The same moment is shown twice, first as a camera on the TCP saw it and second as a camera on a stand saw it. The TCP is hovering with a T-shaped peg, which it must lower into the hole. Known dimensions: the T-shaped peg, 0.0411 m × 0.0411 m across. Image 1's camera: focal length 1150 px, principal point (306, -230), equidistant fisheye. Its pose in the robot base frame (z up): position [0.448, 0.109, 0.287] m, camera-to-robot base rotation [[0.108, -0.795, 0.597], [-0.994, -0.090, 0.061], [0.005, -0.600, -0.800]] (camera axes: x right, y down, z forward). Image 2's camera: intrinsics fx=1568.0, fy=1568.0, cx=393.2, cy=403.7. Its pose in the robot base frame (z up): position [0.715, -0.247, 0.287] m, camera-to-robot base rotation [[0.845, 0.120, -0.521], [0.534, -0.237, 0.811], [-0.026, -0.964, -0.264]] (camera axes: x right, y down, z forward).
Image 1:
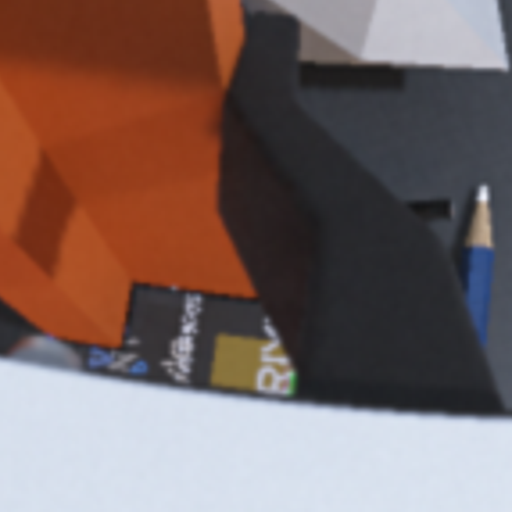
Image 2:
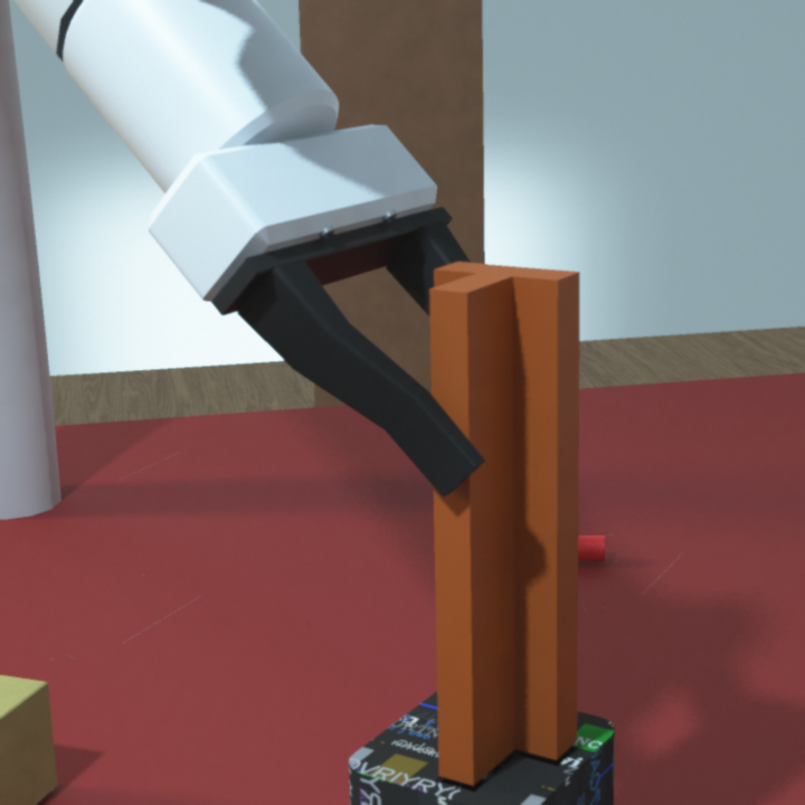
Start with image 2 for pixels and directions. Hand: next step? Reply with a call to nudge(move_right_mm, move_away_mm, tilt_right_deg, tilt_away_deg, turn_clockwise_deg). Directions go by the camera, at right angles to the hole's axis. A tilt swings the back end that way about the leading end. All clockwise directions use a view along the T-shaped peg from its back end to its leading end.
nudge(0.0, 0.1, 0, 0, 0)
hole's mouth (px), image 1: (165, 258)
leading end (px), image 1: (164, 257)
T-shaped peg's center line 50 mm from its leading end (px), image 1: (132, 192)
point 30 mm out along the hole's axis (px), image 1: (147, 223)
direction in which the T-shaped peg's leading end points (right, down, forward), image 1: [0.00, 0.60, 0.80]
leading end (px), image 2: (489, 752)
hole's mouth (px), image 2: (489, 756)
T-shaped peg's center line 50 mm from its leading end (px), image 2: (487, 604)
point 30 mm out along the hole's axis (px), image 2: (488, 668)
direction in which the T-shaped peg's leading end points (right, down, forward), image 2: [0.03, 0.96, 0.26]
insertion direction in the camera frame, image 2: [0.03, 0.96, 0.26]
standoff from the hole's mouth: 1.4 mm
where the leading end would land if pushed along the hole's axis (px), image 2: (489, 756)
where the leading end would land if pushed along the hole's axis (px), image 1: (165, 258)
